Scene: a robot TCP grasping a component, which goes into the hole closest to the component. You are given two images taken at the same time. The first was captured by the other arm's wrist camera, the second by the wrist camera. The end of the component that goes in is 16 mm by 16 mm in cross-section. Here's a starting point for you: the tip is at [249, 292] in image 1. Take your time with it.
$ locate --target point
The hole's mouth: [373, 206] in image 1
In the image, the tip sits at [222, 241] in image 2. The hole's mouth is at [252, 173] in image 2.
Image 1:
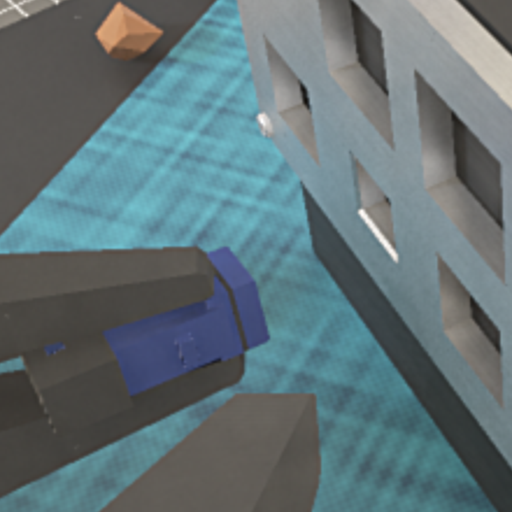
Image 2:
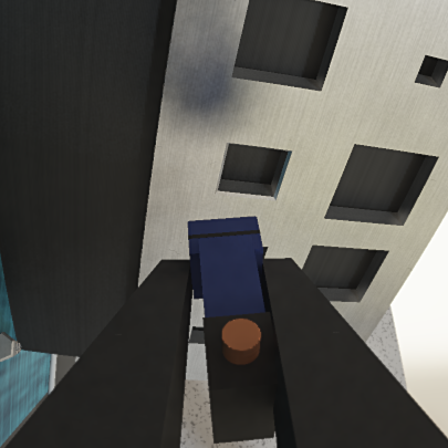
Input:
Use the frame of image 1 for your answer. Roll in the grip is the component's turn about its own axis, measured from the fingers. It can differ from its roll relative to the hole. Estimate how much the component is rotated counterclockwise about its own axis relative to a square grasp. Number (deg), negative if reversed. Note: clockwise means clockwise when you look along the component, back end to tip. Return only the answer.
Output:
0
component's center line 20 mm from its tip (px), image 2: [230, 307]
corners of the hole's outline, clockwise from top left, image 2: [229, 145], [288, 152], [273, 198], [217, 192]
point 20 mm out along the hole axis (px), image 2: [260, 220]
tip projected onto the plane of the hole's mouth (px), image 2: [216, 165]
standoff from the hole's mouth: 30 mm
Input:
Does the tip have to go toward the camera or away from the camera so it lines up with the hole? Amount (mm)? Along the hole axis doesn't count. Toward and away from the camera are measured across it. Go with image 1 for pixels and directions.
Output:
toward, 9 mm
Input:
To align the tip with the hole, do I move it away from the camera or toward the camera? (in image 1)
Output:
toward
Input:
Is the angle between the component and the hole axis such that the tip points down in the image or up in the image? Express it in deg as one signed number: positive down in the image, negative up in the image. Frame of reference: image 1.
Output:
1
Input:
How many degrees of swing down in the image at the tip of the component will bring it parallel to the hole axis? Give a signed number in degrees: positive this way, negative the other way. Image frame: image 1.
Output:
-1
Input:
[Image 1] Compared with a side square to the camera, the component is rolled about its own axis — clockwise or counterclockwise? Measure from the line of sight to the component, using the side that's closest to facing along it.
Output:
clockwise
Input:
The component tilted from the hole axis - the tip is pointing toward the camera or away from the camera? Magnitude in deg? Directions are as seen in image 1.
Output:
away, 1 degree
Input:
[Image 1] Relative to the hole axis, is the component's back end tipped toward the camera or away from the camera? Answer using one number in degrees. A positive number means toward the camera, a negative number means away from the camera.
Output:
1
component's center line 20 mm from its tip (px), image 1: [158, 329]
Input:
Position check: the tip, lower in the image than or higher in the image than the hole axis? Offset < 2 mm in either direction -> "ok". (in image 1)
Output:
lower
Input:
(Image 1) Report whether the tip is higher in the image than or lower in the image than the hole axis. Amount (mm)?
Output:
lower, 7 mm
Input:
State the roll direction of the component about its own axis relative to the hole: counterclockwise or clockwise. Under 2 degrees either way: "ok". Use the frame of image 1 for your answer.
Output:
counterclockwise
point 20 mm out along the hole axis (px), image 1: [287, 242]
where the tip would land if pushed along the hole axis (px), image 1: [375, 237]
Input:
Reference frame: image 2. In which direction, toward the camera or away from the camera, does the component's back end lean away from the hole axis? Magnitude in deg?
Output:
away, 1 degree
